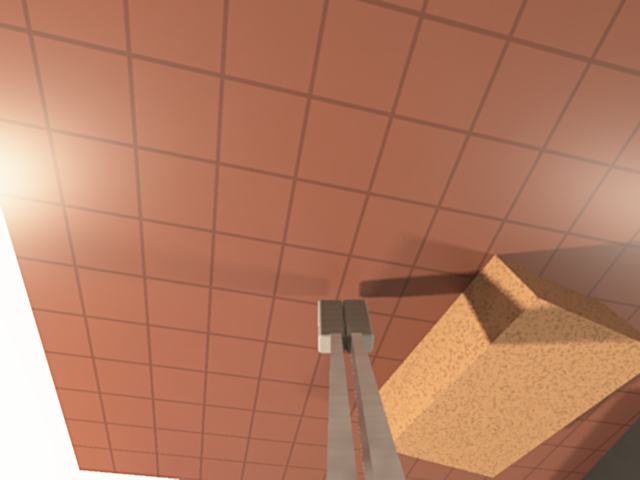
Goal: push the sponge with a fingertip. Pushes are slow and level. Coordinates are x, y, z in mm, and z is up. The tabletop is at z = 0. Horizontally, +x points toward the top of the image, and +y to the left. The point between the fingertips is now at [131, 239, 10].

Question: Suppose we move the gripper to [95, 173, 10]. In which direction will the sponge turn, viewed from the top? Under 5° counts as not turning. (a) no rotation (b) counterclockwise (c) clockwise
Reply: a

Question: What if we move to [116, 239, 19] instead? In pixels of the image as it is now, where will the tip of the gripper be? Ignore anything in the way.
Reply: [342, 351]

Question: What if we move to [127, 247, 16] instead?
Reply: [322, 325]
